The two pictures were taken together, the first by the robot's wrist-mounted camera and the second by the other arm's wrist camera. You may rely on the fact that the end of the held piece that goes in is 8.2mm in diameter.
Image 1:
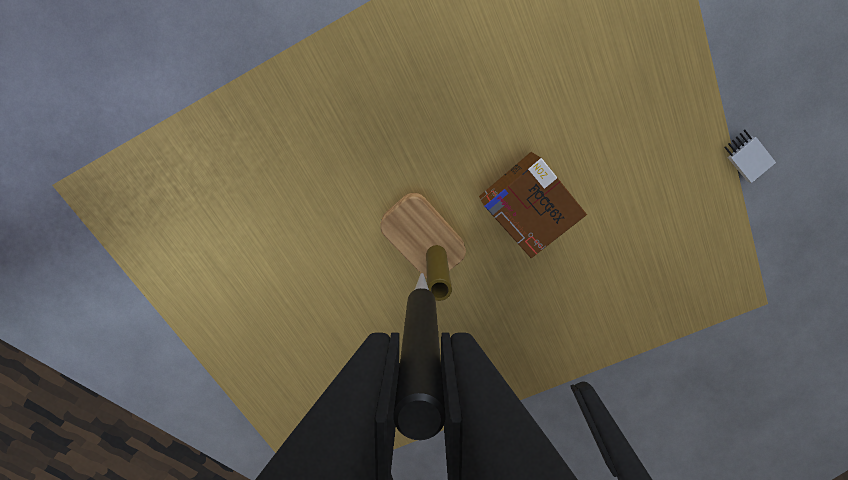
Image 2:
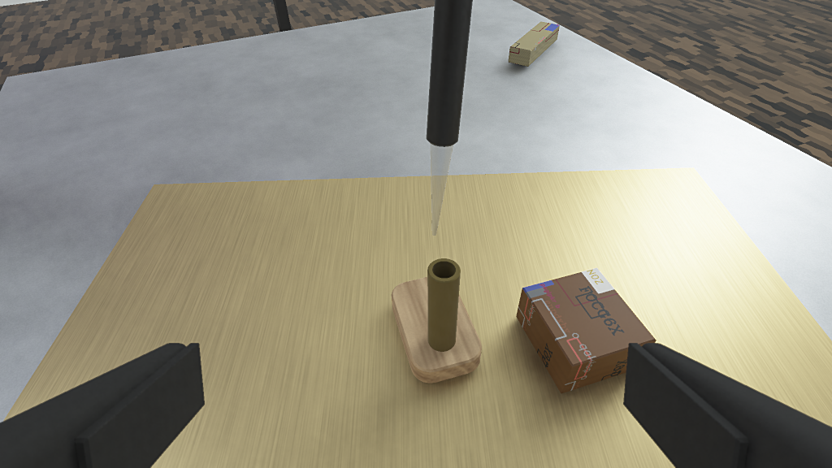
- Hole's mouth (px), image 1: (439, 290)
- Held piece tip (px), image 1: (422, 274)
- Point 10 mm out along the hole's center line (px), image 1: (440, 299)
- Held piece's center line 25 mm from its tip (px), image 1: (421, 290)
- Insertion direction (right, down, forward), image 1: [-0.01, -0.35, 0.94]
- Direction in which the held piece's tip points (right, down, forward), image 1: [0.00, -0.18, 0.98]
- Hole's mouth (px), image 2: (444, 269)
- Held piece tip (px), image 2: (434, 234)
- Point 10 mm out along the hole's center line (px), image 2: (444, 250)
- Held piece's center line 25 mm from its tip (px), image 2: (439, 176)
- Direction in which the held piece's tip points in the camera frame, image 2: [-0.05, 0.82, 0.57]
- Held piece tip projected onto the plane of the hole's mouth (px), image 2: (434, 244)
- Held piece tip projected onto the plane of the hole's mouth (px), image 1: (421, 270)
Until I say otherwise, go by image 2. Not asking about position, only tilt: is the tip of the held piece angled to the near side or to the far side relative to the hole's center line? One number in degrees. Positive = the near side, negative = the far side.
10
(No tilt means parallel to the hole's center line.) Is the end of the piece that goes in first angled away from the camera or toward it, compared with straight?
toward
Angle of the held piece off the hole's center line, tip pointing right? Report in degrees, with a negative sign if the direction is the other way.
-3
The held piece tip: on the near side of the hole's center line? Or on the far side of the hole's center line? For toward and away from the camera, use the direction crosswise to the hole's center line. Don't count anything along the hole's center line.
Far side
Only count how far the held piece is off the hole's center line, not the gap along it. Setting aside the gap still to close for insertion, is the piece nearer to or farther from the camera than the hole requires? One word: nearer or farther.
farther
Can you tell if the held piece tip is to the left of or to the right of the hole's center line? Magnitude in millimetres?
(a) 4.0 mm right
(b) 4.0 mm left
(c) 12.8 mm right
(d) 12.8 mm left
b
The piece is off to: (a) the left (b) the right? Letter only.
a
